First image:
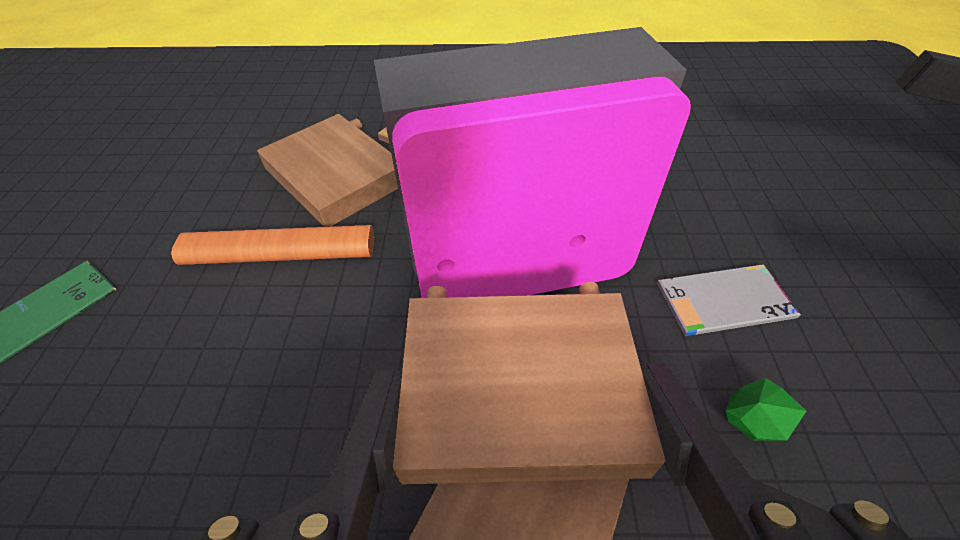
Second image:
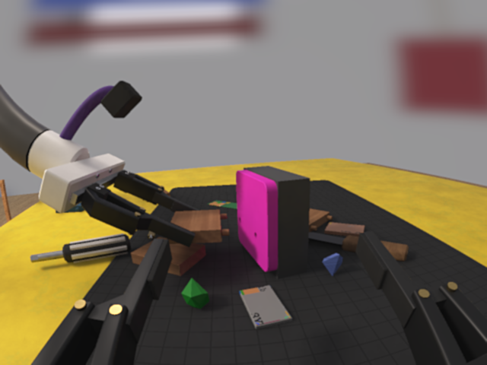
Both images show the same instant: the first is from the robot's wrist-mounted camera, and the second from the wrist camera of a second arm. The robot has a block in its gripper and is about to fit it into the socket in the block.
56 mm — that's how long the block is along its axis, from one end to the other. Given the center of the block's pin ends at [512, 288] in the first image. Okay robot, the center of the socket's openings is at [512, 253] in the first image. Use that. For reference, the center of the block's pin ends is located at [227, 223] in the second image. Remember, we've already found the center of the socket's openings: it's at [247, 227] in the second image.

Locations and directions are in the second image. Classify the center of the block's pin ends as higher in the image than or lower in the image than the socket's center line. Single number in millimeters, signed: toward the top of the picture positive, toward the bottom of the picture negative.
6
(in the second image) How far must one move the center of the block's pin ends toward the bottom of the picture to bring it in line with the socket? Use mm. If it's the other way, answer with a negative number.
6
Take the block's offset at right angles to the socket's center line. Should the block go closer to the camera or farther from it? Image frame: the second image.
Closer
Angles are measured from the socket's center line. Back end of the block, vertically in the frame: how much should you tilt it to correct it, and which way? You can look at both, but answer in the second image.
5°, down
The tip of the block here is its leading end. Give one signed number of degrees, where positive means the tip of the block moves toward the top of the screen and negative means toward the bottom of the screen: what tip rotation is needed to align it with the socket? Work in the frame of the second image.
5
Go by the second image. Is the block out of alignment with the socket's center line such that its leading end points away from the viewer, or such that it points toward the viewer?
Toward
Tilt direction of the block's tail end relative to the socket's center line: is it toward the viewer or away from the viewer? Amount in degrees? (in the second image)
Away, 11°
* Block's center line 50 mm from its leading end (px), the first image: [525, 448]
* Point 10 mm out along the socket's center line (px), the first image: [521, 274]
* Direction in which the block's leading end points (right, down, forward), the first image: [-0.02, -0.76, 0.65]
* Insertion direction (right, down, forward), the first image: [-0.23, -0.74, 0.63]
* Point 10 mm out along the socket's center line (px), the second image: [237, 228]
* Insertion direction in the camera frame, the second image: [0.95, -0.09, 0.30]
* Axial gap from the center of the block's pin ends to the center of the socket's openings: 18 mm
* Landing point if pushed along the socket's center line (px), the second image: [245, 221]
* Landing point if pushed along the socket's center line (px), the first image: [498, 246]
